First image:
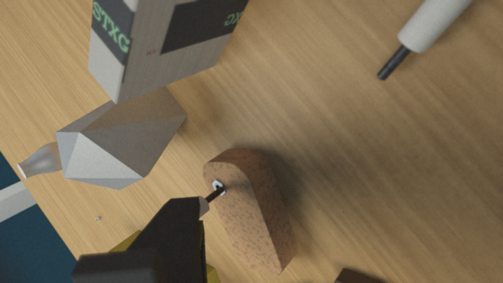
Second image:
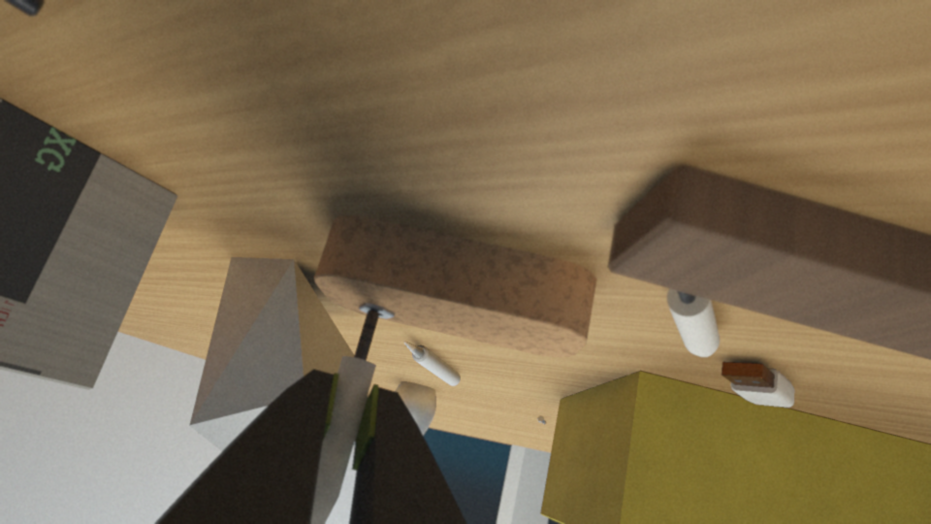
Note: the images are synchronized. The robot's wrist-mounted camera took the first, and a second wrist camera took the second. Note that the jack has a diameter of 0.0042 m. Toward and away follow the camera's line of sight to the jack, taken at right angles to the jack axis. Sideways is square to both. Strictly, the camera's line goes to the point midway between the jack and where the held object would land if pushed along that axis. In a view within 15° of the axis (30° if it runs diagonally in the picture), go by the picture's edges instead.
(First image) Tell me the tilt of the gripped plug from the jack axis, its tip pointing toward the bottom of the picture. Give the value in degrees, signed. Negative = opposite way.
0
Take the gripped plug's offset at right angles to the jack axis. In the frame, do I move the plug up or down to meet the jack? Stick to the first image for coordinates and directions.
up
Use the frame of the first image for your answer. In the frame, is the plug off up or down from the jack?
down
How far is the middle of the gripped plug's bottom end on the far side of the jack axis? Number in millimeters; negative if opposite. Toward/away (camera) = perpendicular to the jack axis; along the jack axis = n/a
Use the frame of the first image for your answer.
-3
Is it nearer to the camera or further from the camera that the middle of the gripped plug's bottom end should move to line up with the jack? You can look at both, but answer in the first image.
Further
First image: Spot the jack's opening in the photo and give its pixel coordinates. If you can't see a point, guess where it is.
[218, 188]
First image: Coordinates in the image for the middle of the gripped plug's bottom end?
[222, 188]
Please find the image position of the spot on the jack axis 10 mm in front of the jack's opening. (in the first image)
[205, 198]
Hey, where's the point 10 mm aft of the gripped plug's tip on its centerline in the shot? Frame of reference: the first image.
[208, 199]
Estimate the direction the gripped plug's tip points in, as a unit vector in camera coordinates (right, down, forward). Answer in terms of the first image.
[0.63, -0.42, 0.65]
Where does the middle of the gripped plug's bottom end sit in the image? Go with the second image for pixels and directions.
[374, 310]
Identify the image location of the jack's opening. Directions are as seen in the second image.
[376, 313]
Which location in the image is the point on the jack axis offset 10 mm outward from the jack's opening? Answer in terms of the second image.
[365, 348]
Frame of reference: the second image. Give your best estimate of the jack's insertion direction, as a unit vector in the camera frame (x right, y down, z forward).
[0.23, -0.91, 0.33]
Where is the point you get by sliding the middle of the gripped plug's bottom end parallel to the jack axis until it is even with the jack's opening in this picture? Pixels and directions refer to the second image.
[374, 310]
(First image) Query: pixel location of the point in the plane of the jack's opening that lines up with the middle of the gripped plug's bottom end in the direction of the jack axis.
[222, 188]
